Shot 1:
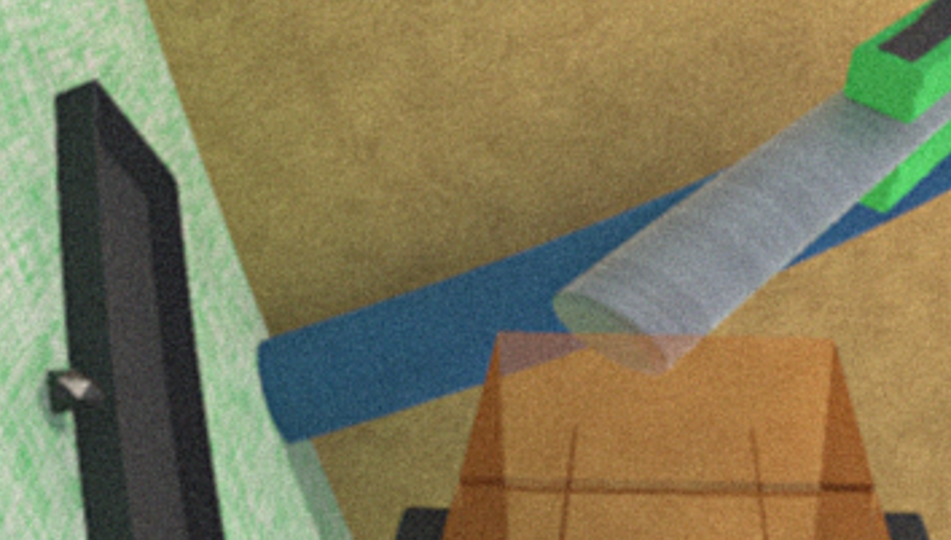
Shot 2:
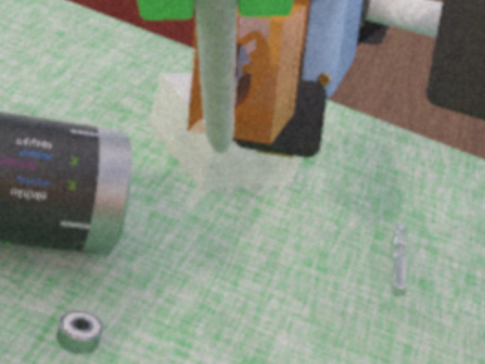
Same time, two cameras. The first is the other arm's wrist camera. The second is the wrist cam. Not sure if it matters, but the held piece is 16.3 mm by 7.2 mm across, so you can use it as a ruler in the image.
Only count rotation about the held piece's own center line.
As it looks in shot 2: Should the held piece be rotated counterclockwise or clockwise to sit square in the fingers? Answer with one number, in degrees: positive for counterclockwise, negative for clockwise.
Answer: -3.7

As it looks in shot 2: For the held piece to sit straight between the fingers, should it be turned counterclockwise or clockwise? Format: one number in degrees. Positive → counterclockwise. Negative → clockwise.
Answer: -3.7

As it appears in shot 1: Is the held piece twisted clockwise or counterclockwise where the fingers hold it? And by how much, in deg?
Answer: clockwise, 3.7°

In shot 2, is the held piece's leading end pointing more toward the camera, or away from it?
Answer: away
